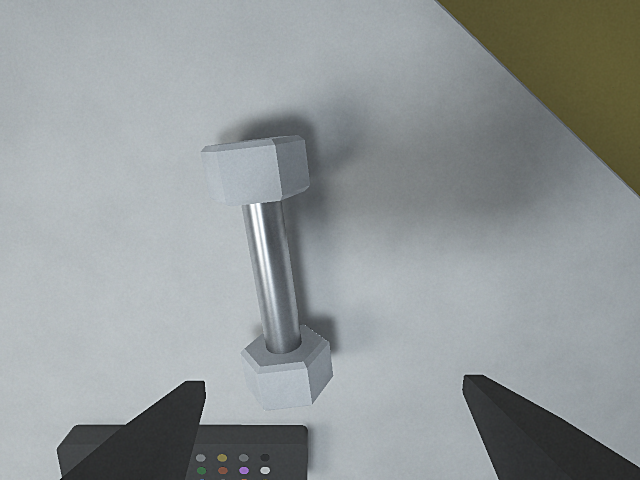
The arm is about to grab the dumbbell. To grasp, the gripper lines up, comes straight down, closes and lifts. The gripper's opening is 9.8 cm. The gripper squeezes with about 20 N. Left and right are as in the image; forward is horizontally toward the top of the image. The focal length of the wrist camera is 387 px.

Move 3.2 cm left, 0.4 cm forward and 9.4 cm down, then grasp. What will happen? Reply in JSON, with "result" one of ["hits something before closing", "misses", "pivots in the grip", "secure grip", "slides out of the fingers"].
{"result": "slides out of the fingers"}

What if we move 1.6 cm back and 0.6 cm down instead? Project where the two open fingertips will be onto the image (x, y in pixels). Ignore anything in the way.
(212, 413) and (453, 407)

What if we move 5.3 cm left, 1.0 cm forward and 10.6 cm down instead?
(160, 266) and (317, 264)

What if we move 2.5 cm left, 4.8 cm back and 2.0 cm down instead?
(169, 450) and (382, 444)

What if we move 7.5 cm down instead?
(238, 302) and (412, 299)
